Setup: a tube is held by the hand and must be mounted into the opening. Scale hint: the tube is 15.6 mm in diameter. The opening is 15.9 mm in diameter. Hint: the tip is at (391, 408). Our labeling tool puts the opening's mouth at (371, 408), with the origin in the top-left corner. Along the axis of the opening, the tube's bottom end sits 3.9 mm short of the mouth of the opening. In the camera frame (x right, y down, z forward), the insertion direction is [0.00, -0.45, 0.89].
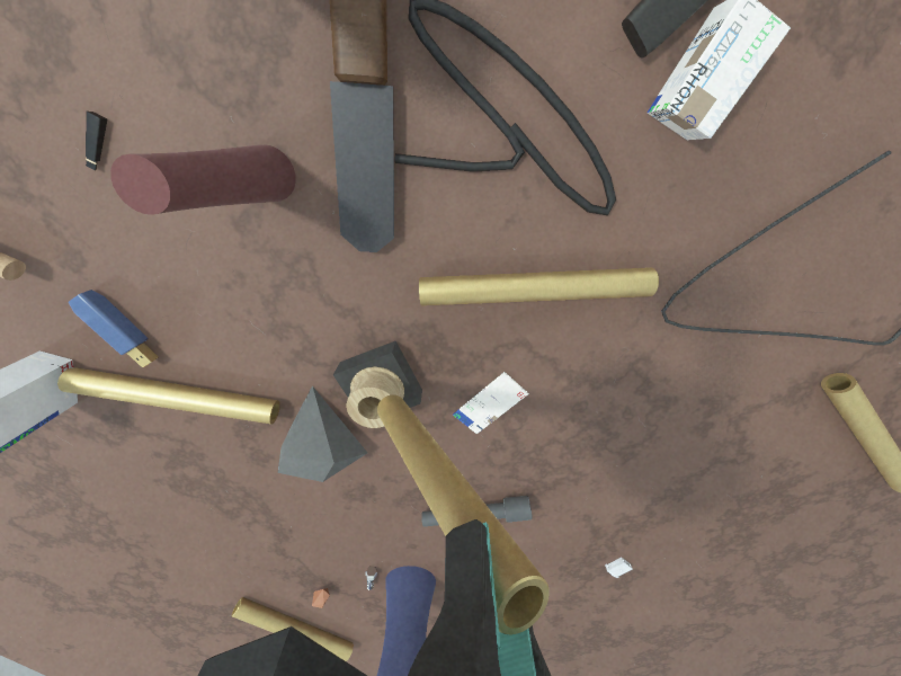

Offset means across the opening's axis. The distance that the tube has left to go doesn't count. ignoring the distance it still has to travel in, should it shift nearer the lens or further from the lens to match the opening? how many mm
further from the lens, 6.5 mm
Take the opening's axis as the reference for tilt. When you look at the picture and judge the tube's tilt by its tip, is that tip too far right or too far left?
The tip is too far left.
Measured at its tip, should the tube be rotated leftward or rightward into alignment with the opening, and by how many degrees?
Rightward, 18°
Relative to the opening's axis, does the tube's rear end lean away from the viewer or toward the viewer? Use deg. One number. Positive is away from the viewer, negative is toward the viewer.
-21
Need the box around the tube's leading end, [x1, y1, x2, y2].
[377, 394, 405, 421]
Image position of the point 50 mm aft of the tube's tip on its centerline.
(420, 451)
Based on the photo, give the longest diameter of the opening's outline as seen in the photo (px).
28 px
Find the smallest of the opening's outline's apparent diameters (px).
22 px
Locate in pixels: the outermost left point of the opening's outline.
(357, 404)
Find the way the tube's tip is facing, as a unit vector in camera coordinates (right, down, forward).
[-0.39, -0.20, 0.90]
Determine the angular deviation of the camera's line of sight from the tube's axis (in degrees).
26°
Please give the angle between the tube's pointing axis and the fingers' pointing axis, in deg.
27°
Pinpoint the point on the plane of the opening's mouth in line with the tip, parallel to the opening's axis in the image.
(392, 403)
